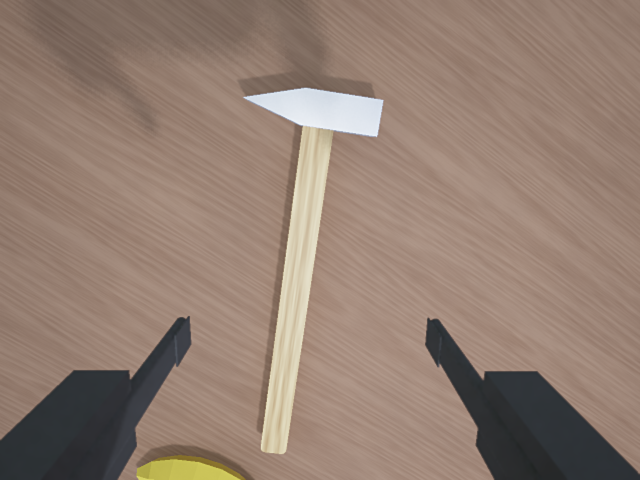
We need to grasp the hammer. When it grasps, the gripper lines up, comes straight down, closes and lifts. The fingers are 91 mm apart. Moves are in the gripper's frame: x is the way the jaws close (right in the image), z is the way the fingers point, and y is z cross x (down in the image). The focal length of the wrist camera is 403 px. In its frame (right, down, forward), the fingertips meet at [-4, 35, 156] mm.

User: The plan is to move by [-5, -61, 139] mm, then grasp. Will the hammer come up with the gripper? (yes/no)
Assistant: yes

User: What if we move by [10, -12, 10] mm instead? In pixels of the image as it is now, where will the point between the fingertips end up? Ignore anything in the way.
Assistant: [333, 292]

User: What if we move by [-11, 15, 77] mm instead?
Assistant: [290, 294]

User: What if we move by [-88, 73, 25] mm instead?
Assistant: [125, 446]

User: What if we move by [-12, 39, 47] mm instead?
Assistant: [285, 359]

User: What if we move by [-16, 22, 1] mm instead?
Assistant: [267, 378]

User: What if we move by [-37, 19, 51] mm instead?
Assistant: [237, 320]

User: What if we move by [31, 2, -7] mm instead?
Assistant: [393, 343]

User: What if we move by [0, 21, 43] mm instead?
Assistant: [309, 330]
